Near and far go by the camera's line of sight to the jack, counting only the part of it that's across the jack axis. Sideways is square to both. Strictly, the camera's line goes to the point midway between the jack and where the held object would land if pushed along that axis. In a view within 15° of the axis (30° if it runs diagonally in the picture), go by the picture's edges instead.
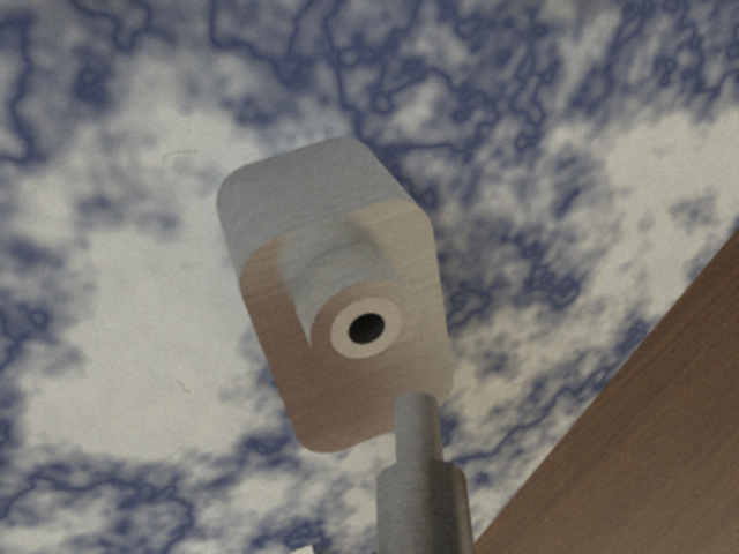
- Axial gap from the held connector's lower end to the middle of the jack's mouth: 18.9 mm
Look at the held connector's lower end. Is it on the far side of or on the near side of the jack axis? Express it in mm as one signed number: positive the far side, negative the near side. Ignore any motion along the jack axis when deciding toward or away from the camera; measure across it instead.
-2.5
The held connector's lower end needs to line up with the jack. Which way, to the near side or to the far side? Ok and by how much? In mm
Far side, 2.5 mm
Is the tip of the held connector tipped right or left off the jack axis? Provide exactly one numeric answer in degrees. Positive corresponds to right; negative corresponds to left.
21
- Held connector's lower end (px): x=415, y=399
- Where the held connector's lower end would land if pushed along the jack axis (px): x=367, y=313
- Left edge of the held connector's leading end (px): x=401, y=402
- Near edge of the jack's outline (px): x=359, y=315
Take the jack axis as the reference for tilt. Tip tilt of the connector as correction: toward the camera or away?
As correction, the tip should be tilted 4° away from the camera.
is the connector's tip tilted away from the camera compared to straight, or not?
no
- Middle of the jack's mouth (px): x=366, y=328
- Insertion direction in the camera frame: [-0.32, -0.52, 0.79]
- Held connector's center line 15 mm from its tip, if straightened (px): x=469, y=494
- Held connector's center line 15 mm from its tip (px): x=423, y=515
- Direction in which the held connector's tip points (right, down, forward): [0.00, -0.70, 0.71]
